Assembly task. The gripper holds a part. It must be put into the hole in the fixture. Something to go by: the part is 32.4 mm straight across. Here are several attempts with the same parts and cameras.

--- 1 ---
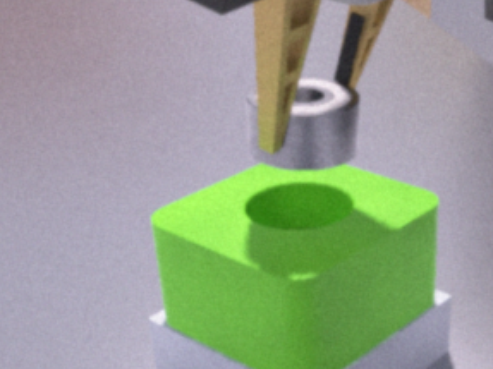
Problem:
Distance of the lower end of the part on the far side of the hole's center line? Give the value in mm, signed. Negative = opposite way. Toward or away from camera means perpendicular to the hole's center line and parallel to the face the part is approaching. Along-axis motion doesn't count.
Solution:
-0.4
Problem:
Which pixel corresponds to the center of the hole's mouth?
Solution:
(299, 204)
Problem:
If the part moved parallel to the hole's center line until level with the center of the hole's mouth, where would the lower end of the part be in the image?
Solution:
(306, 204)

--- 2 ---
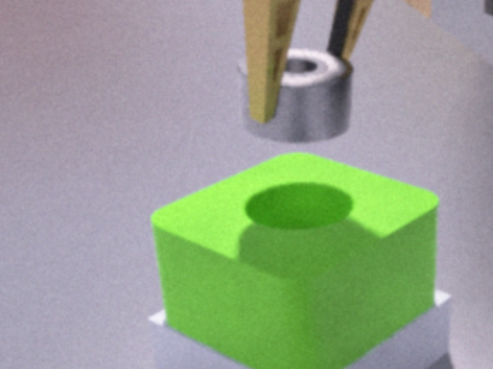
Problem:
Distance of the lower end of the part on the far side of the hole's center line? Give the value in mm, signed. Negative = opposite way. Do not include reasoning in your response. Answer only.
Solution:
-0.2
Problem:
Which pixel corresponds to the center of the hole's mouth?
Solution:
(299, 204)
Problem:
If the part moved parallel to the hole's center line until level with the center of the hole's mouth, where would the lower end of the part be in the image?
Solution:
(299, 204)

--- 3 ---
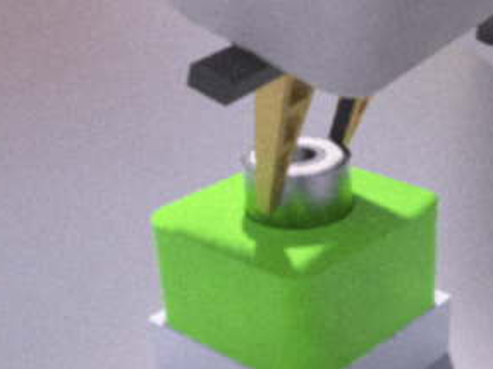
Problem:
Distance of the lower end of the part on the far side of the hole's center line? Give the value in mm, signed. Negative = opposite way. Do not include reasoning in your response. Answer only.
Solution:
0.0
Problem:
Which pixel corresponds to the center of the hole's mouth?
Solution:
(299, 204)
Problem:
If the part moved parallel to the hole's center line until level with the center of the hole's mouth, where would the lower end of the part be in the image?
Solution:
(299, 204)

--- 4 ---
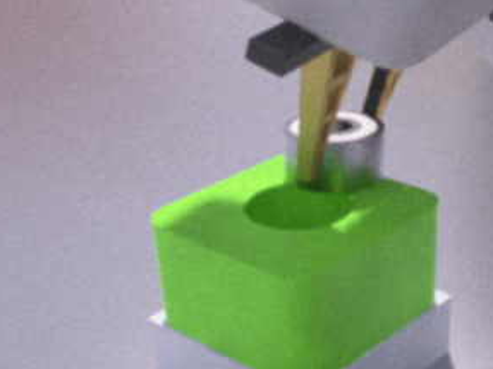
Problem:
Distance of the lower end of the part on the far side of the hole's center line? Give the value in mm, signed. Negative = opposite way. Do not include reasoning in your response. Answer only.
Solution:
20.7
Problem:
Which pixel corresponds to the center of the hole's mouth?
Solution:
(299, 204)
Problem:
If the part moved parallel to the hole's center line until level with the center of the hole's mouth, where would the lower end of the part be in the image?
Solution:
(334, 175)

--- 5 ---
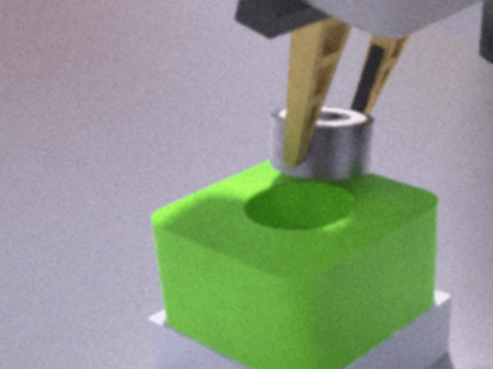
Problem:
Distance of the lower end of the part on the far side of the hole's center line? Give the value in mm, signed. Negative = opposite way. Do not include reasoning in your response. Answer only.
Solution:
18.1
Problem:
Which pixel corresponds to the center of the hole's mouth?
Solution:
(299, 204)
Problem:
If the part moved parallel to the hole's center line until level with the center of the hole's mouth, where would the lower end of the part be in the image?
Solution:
(321, 179)
